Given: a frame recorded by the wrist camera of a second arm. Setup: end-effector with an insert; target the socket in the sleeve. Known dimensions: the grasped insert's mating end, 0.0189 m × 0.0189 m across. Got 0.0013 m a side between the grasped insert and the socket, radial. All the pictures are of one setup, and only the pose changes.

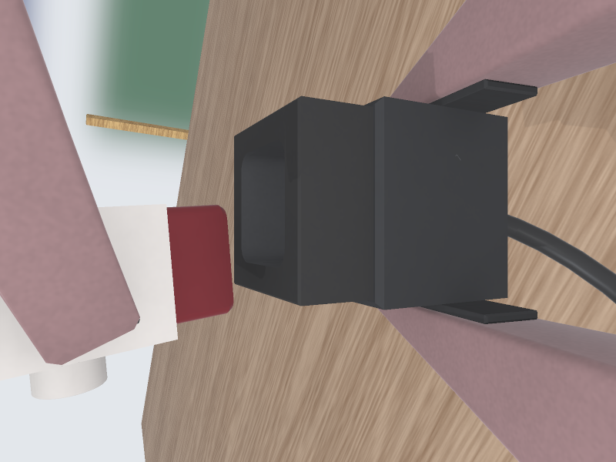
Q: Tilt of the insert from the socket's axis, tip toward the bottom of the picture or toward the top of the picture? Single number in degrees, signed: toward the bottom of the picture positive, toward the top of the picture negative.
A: -4.8
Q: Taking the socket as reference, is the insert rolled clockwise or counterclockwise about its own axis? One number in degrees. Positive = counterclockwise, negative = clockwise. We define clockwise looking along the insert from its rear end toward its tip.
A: 0.0
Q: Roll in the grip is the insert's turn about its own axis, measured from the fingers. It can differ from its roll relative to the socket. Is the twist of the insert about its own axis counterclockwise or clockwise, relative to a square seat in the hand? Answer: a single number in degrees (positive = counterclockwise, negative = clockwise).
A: -0.4
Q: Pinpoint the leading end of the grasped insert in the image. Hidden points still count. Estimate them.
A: x=208, y=257
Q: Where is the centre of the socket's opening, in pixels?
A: x=260, y=206

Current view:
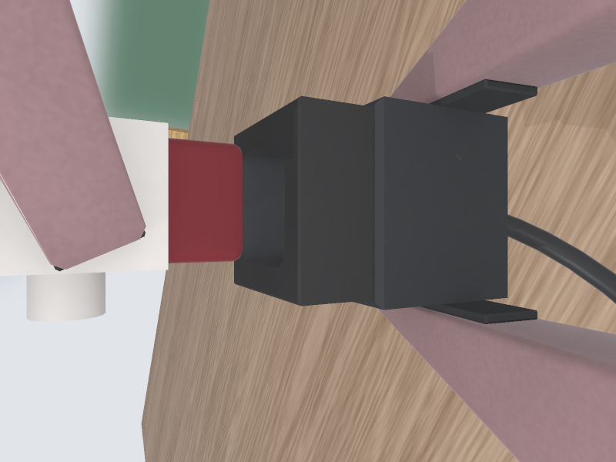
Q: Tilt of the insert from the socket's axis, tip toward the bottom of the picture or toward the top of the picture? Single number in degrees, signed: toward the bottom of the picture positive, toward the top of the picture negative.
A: 0.0
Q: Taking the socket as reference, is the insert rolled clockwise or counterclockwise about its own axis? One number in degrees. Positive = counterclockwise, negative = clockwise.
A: 0.0
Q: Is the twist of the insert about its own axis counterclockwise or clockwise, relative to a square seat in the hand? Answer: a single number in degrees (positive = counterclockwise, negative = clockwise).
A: 0.0
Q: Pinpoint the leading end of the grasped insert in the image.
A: x=225, y=205
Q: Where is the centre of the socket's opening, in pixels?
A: x=260, y=206

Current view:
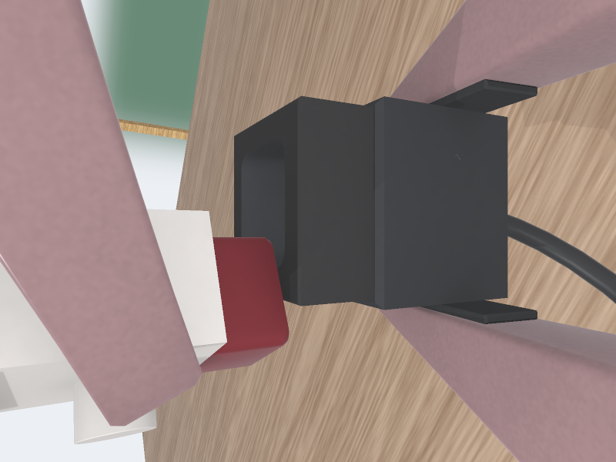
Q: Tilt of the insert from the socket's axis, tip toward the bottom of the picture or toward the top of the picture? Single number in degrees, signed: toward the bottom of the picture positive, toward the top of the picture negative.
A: 0.4
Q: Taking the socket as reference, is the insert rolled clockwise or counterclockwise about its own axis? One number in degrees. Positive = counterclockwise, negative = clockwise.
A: 26.2
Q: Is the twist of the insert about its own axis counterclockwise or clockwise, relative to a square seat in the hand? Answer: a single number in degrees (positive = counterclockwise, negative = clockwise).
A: 26.2
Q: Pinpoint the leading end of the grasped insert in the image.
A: x=260, y=303
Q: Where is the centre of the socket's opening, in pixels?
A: x=260, y=206

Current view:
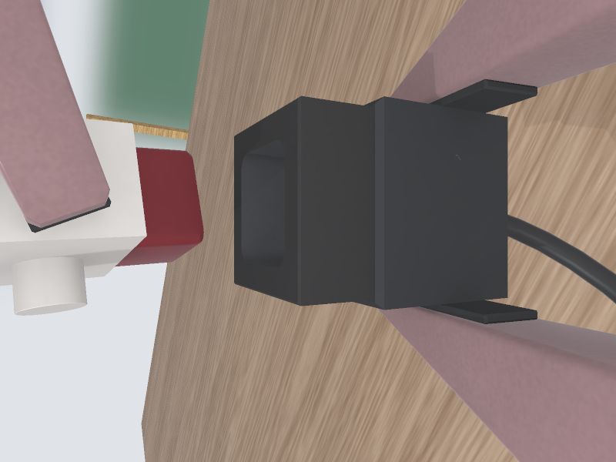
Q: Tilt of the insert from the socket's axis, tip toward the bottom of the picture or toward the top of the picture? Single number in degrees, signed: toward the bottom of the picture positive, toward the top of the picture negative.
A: -1.7
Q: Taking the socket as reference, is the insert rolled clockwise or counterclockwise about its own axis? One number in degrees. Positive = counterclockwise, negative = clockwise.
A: 15.9
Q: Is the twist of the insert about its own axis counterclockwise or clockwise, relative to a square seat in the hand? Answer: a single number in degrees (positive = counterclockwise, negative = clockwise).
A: -0.3
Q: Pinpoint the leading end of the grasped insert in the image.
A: x=182, y=208
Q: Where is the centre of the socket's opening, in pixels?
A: x=260, y=206

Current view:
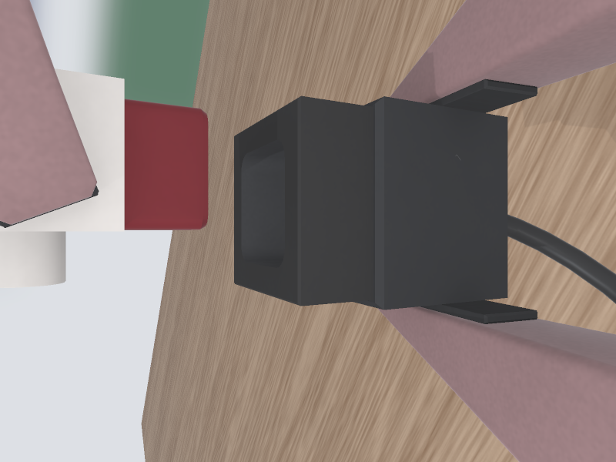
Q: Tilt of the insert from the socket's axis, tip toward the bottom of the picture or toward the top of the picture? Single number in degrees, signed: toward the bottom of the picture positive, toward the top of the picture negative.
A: 0.0
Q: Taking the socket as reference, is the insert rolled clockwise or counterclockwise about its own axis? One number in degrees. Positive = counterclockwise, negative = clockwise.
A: 0.0
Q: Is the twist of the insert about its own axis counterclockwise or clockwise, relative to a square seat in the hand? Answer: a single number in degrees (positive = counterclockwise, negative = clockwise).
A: 0.0
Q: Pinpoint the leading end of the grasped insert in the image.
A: x=194, y=174
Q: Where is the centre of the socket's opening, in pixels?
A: x=260, y=206

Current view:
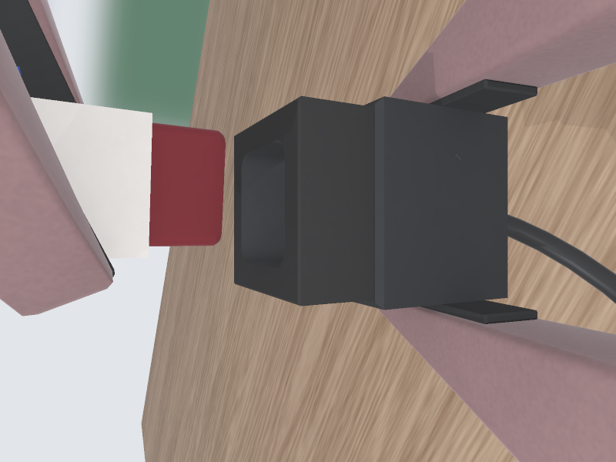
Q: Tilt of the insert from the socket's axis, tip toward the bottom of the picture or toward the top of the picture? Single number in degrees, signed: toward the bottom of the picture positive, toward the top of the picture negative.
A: 0.5
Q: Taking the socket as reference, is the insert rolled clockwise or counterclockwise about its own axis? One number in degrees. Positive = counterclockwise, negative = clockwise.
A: -6.5
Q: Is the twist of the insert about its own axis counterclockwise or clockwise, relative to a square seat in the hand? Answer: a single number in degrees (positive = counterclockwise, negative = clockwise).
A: 22.4
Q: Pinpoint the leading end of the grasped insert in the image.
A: x=206, y=187
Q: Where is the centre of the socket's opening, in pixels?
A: x=260, y=206

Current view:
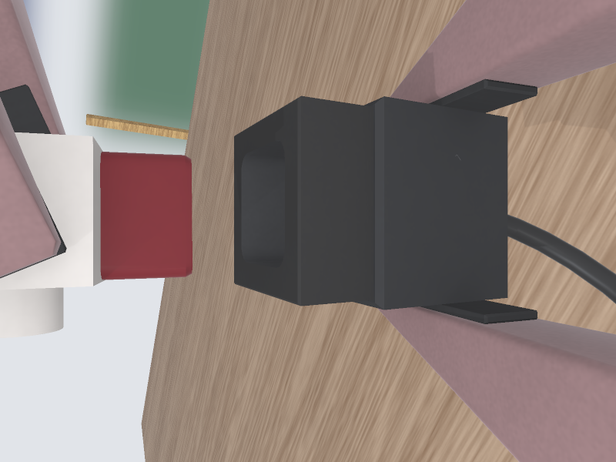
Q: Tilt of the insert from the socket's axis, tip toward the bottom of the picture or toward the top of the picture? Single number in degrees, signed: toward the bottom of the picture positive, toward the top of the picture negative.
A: -0.8
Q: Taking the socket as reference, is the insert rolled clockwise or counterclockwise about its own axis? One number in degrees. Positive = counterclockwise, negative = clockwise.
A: 2.1
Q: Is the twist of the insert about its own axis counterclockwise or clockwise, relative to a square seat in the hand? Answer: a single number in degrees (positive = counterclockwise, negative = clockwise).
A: 0.0
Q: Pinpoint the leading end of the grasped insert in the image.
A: x=189, y=218
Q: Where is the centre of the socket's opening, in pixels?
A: x=260, y=206

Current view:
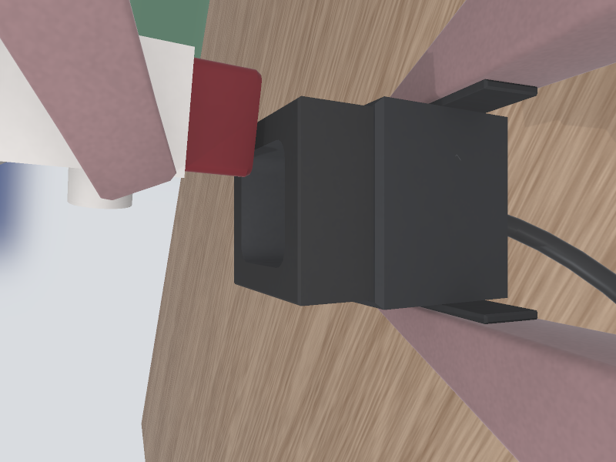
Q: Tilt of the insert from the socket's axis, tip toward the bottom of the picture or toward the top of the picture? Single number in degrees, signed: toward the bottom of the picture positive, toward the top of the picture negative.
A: 2.1
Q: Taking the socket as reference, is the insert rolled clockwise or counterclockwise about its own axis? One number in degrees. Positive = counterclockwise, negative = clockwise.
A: -13.1
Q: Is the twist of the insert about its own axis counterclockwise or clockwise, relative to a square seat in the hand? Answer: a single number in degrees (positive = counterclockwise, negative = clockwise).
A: 13.1
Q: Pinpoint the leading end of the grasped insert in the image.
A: x=244, y=124
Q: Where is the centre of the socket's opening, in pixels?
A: x=260, y=206
